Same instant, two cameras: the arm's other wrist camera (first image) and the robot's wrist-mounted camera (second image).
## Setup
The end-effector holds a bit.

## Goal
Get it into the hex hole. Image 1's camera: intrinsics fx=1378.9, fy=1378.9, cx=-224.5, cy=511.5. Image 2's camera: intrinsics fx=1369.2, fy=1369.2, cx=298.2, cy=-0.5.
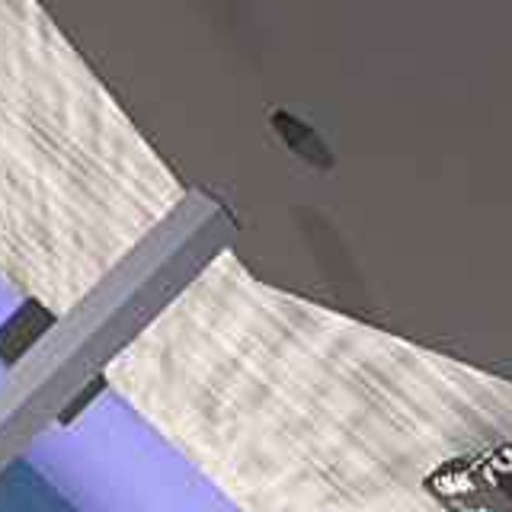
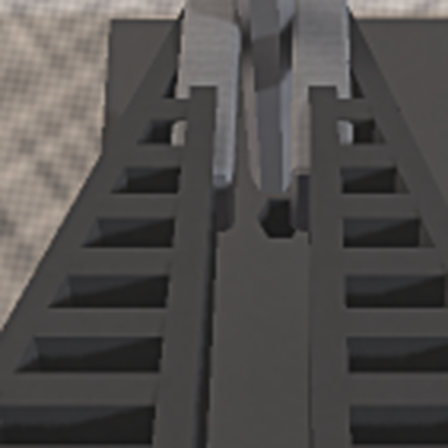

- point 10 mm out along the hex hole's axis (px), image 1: (202, 240)
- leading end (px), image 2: (272, 176)
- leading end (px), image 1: (216, 210)
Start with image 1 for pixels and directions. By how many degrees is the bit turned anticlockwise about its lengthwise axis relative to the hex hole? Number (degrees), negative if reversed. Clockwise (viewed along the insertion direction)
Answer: -1
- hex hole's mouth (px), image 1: (303, 140)
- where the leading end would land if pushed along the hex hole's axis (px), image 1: (283, 143)
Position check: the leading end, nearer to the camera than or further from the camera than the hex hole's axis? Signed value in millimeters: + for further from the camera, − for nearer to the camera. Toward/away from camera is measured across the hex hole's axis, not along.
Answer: +3.3
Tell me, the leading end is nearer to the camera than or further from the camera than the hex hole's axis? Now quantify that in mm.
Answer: further, 3.3 mm
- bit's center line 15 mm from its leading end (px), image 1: (74, 351)
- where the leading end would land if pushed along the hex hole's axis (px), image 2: (273, 195)
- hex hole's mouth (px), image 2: (280, 217)
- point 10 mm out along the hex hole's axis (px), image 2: (279, 190)
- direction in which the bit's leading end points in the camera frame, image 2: [0.00, 0.49, 0.87]
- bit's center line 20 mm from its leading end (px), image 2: (269, 112)
